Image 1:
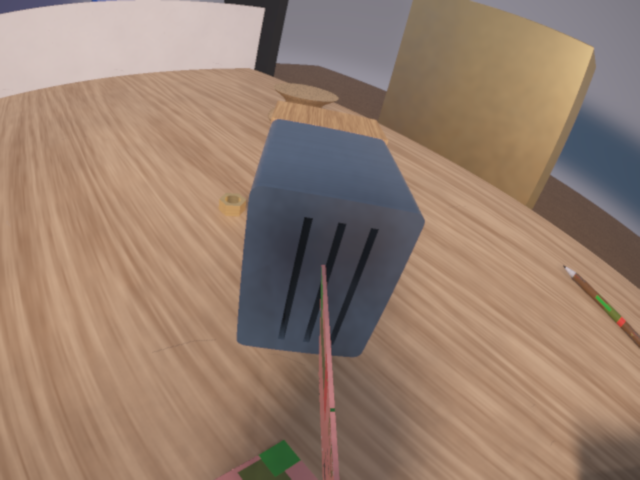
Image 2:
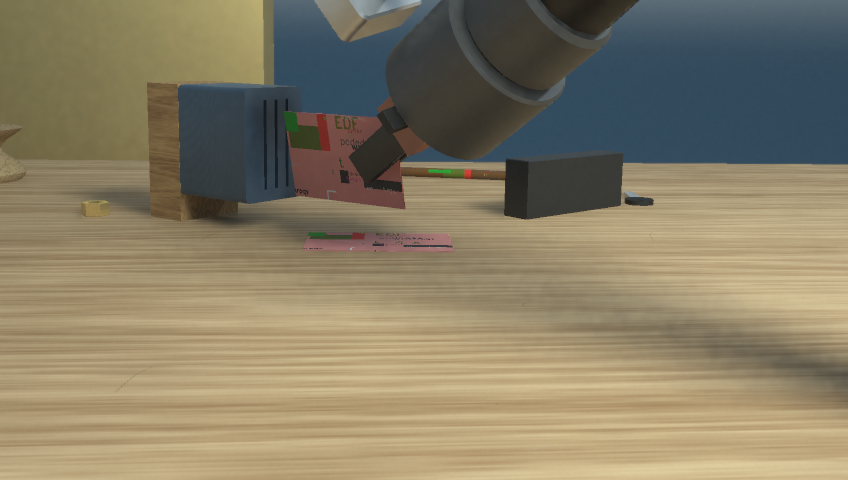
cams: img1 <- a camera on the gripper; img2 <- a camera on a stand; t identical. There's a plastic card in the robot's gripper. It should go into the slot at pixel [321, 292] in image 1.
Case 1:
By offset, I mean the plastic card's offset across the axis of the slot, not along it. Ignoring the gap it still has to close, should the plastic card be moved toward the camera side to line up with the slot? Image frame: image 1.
Yes

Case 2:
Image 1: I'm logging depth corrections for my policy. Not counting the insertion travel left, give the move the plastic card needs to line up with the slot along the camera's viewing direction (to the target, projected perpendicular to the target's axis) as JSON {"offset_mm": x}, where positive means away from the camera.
{"offset_mm": -5.5}

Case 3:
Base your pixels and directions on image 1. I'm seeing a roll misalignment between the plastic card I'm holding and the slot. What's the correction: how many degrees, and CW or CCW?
11° CW
